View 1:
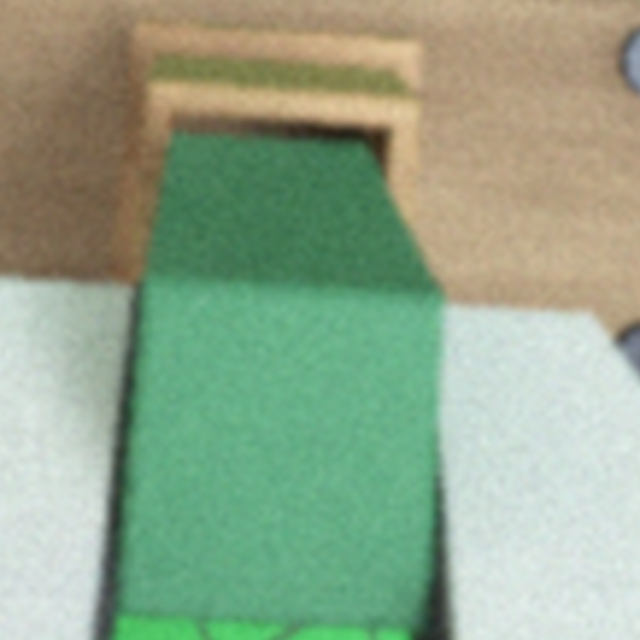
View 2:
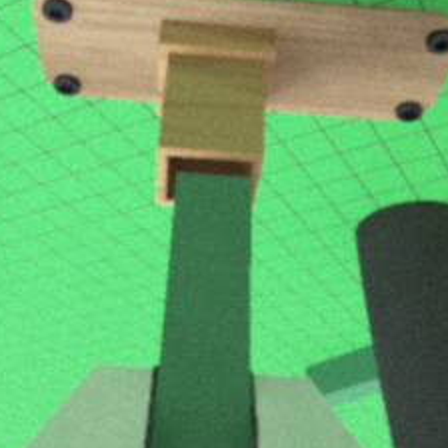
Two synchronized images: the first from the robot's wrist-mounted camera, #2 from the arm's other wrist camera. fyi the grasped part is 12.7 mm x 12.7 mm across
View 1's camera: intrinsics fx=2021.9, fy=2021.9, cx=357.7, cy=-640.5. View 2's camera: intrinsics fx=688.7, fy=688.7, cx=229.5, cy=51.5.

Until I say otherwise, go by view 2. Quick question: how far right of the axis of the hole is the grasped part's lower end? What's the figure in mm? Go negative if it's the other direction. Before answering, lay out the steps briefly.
Leading end at (211, 193), hole at (207, 182)
Gap along the axis ≈ 2.2 mm
Pushed straight in, it lands at (212, 182)
Its miss has a component of 4.6 px right
Scale that way ≈ 5.66 px/mm
Offset = 4.6 / 5.66 = 0.8 mm
Answer: 0.8
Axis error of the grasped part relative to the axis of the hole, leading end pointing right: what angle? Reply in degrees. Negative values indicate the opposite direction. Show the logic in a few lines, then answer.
Leading end at (211, 193)
30 mm back along its center line: (202, 373)
If it were straight, that would be at (202, 373)
The difference has a component of 0.4 px left
At about 6.9 px/mm, that's 0.4 / 6.9 = 0.1 mm
Its back end leans asin(0.1 / 30) = 0° that way
Answer: 0
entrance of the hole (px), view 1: (273, 237)
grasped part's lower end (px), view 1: (261, 243)
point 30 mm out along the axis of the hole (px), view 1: (286, 341)
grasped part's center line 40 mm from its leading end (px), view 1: (278, 402)
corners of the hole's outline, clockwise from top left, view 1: (172, 113), (390, 127), (376, 364), (151, 351)
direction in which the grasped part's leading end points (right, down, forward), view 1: [-0.07, 0.24, 0.97]
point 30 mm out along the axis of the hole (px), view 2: (198, 357)
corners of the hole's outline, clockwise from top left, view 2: (167, 156), (253, 162), (244, 206), (166, 200)
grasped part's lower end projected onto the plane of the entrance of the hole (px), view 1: (260, 237)
